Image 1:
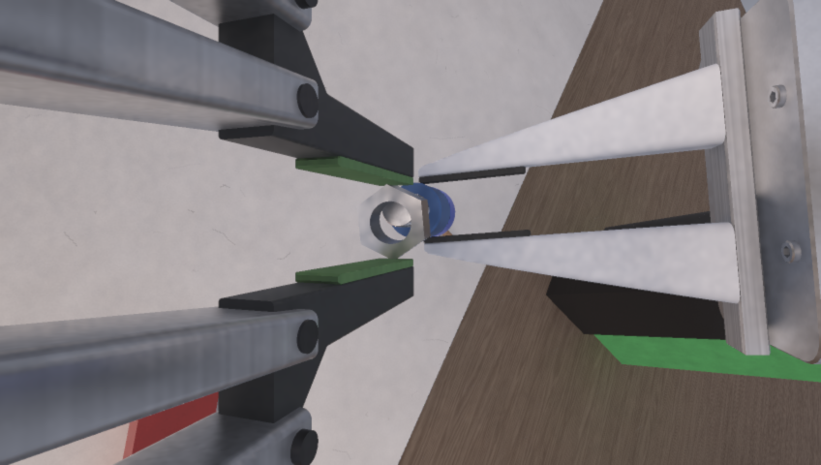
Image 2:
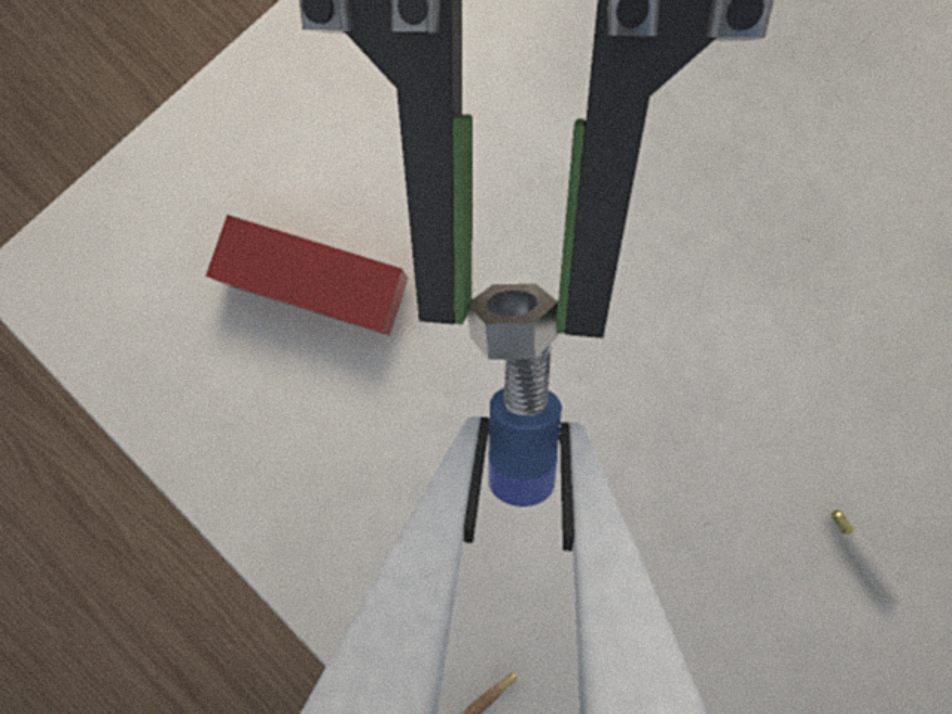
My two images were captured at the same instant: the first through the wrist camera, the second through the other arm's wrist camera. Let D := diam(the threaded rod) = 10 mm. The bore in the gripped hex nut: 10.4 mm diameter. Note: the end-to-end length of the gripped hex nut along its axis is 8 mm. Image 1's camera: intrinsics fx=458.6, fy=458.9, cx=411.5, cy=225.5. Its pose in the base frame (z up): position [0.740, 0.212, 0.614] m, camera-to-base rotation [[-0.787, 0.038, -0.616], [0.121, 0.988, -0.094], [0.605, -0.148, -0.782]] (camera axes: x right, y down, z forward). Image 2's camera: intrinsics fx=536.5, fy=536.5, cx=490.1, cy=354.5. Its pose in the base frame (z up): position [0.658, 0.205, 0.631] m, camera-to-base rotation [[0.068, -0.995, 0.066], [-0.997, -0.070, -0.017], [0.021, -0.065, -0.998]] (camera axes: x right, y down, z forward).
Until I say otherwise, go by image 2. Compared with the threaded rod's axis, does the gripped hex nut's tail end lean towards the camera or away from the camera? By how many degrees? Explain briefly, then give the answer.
Leading end at [514, 338]
10 mm back along its center line: [511, 295]
If it were straight, that would be at [515, 295]
The difference has a component of 0.5 px towards the camera
At about 2.34 px/mm, that's 0.5 / 2.34 = 0.2 mm
Its tail end leans asin(0.2 / 10) = 1° that way, so its leading end points away from the camera
=> 1° towards
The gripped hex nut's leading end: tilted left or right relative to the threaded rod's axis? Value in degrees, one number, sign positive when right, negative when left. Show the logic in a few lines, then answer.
Leading end at [514, 338]
10 mm back along its center line: [511, 295]
If it were straight, that would be at [515, 295]
The difference has a component of 4.2 px left
At about 5.05 px/mm, that's 4.2 / 5.05 = 0.8 mm
Its tail end leans asin(0.8 / 10) = 5° that way, so its leading end points right
=> 5
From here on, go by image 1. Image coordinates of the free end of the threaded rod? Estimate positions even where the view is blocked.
[398, 208]
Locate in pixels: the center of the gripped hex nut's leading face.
[398, 220]
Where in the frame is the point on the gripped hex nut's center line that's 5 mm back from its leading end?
[393, 221]
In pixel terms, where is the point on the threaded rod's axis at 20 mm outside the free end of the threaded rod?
[373, 204]
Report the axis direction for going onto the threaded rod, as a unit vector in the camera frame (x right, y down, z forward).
[0.25, 0.00, 0.97]
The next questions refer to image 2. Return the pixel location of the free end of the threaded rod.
[529, 342]
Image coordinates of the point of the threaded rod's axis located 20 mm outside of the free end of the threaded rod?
[533, 252]
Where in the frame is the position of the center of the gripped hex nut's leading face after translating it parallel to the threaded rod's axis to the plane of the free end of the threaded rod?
[513, 341]
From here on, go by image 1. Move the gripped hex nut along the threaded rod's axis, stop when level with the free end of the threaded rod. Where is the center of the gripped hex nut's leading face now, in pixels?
[399, 220]
